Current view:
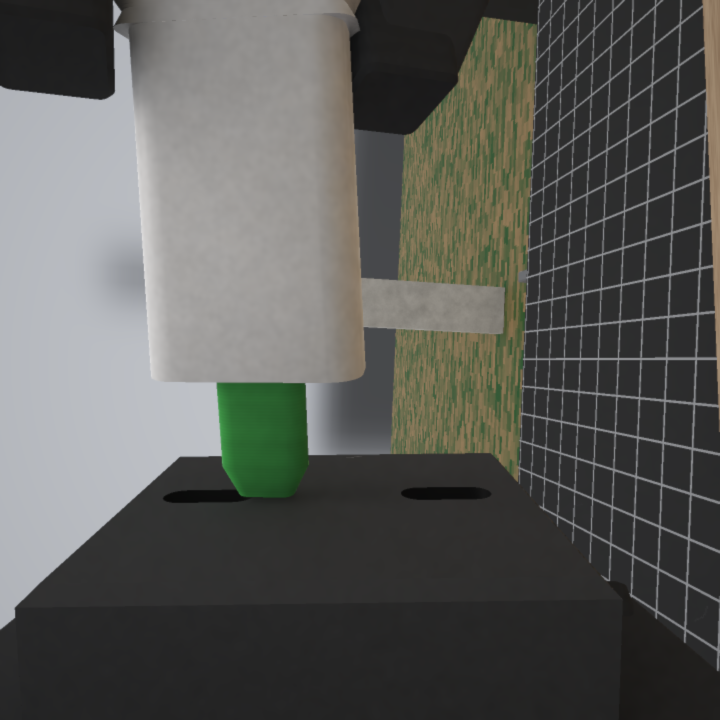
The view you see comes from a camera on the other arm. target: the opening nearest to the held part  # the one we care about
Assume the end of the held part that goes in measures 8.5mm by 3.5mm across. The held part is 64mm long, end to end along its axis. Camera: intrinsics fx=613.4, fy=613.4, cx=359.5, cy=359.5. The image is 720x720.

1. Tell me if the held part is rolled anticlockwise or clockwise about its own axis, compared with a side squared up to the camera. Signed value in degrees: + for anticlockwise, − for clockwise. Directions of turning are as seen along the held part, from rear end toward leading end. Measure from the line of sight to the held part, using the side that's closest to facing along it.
-15
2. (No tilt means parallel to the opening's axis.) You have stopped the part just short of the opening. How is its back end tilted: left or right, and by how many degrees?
Left, 2°
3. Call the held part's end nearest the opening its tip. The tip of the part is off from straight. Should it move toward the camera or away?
toward
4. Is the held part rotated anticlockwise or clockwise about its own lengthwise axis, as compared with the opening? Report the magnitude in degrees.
clockwise, 6°
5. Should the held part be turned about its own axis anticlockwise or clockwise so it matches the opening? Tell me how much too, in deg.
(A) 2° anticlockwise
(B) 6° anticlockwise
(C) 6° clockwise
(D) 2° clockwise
B
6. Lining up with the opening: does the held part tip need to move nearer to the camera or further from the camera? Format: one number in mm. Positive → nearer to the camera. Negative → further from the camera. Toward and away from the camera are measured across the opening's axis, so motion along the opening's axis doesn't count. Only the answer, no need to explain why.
-1.8
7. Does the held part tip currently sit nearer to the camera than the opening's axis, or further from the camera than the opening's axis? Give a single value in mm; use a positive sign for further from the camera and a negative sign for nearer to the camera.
-1.8
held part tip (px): (267, 492)
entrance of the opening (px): (209, 496)
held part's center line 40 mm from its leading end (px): (242, 53)
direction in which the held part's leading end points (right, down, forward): [0.02, 0.97, 0.22]
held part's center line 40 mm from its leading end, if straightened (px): (256, 71)
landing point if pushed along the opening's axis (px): (267, 497)
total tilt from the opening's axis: 7°
